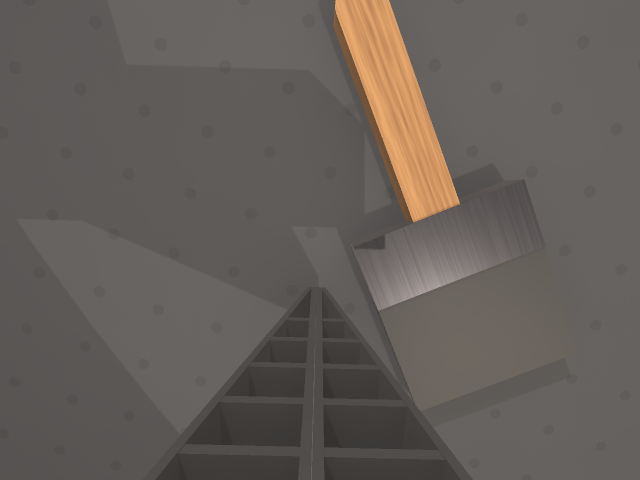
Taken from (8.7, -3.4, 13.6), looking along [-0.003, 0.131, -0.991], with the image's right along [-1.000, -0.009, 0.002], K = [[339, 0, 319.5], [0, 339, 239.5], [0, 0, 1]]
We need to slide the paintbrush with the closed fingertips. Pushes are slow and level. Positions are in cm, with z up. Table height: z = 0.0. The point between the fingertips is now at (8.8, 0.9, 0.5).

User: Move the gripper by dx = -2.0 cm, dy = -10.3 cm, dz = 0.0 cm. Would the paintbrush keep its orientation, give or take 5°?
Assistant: No

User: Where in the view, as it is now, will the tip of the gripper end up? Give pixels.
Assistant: (375, 29)
